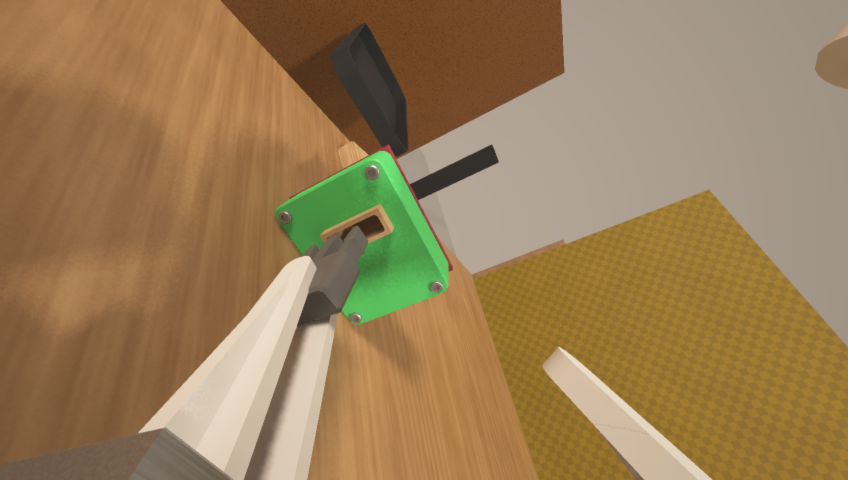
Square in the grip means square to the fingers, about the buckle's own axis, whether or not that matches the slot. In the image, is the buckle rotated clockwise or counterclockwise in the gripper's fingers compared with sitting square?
counterclockwise

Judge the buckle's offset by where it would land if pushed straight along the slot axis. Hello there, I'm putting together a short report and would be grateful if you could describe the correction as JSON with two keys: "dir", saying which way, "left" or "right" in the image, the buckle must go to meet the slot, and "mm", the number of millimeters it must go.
{"dir": "right", "mm": 0.7}

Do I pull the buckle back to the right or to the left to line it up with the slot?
right

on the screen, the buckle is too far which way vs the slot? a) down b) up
b

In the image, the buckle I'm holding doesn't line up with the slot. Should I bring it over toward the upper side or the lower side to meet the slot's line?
lower

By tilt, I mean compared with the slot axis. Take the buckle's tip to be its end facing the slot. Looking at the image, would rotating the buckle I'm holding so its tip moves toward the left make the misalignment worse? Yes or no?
No

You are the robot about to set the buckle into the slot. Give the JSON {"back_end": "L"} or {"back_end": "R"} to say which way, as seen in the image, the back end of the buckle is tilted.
{"back_end": "L"}

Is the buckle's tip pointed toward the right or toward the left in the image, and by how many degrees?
Toward the right, 3.2°

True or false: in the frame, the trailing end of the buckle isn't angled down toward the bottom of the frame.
False

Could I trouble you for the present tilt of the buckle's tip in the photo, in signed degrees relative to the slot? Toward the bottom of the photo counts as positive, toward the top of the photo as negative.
-8.0°

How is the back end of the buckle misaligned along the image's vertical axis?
Tilted down
